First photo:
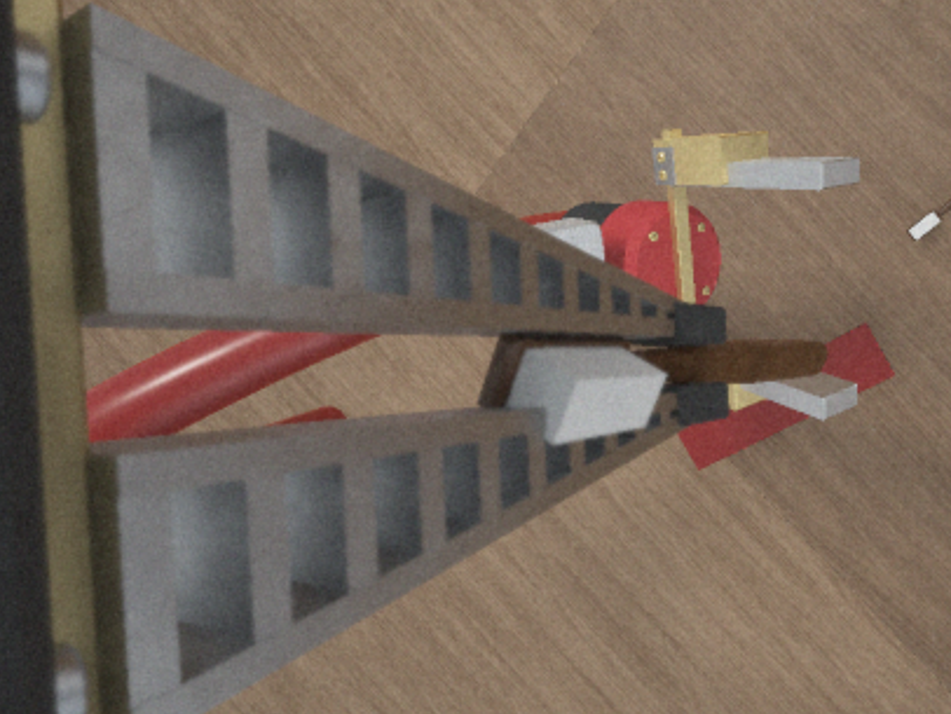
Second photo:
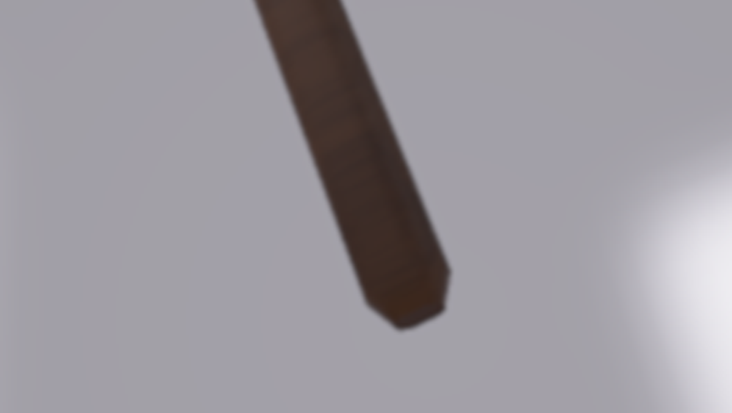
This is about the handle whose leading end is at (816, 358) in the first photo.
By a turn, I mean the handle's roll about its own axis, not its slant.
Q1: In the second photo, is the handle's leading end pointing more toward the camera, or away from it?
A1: Toward
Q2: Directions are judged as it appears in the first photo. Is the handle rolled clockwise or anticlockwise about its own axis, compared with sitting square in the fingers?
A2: Clockwise
